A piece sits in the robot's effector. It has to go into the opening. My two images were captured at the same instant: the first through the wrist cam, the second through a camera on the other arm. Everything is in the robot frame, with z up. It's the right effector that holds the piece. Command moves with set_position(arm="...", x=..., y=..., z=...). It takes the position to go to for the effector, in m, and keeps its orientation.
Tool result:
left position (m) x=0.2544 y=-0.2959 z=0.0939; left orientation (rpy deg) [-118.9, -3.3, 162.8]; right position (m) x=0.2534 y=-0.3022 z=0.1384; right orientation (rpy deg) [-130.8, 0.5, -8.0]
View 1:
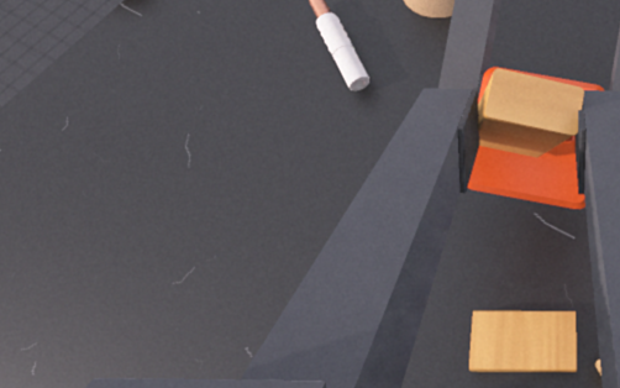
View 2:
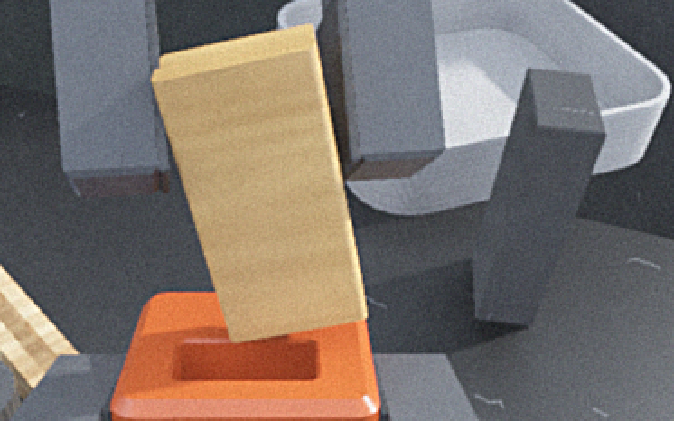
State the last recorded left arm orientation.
[-118.9, -3.3, 162.8]

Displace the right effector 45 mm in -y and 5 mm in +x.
set_position(arm="right", x=0.2584, y=-0.3472, z=0.1384)
